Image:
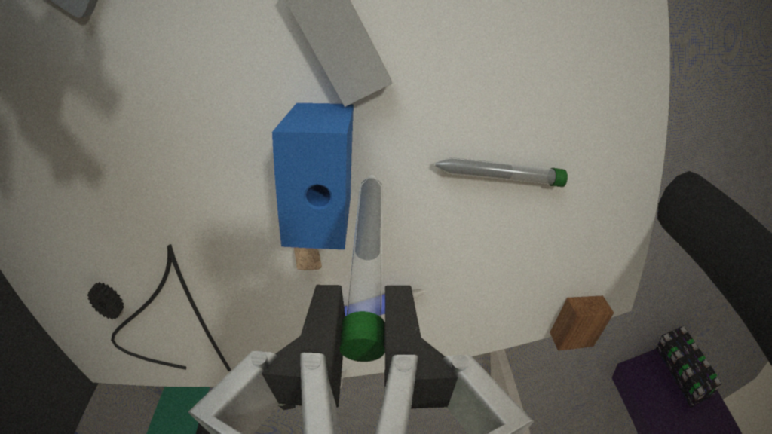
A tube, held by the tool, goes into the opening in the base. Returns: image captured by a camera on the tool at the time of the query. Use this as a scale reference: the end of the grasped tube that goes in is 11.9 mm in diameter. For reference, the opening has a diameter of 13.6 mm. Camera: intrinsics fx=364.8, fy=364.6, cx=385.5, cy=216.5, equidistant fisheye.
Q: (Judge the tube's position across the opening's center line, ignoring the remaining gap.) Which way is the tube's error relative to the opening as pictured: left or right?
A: Right
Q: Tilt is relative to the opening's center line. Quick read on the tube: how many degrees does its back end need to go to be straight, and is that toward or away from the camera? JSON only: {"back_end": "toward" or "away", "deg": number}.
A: {"back_end": "toward", "deg": 6.5}
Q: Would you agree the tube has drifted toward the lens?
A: Yes
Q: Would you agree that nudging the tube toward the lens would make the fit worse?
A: Yes
